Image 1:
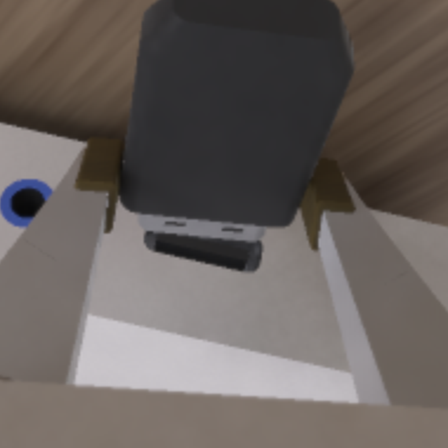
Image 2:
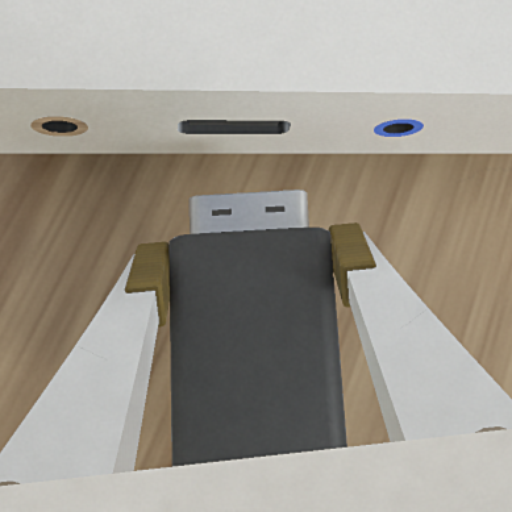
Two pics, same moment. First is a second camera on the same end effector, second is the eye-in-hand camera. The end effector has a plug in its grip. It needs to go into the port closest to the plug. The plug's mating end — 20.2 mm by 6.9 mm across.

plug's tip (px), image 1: (202, 217)
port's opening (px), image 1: (203, 243)
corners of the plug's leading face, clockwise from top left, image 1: (140, 192), (264, 205), (264, 243), (136, 230)
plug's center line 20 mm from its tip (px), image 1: (221, 144)
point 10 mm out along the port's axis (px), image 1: (213, 214)
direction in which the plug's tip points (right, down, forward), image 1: [-0.18, 0.68, 0.71]
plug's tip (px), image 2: (248, 197)
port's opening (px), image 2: (234, 127)
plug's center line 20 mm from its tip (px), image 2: (253, 315)
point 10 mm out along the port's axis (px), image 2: (235, 180)
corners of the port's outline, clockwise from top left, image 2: (177, 119), (292, 120), (287, 134), (177, 134)
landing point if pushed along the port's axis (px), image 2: (245, 120)
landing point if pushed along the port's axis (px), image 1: (189, 258)
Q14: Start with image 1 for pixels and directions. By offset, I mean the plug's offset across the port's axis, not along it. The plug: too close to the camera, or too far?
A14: Too close
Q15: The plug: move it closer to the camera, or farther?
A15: Farther
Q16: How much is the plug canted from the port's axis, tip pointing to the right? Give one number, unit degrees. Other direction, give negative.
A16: 1.3
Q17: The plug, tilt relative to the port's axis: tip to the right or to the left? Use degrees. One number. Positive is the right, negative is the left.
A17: 1.3
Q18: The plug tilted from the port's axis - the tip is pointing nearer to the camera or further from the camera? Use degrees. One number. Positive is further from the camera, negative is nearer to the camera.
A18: -2.1
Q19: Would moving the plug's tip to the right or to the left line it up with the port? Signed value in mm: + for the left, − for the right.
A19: -1.5
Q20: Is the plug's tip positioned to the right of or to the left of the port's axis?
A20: left
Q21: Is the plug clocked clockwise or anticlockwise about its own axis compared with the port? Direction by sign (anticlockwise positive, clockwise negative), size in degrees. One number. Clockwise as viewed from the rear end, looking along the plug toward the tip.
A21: 7.4
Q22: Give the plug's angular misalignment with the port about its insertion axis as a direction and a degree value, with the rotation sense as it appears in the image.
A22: anticlockwise 7.4 deg
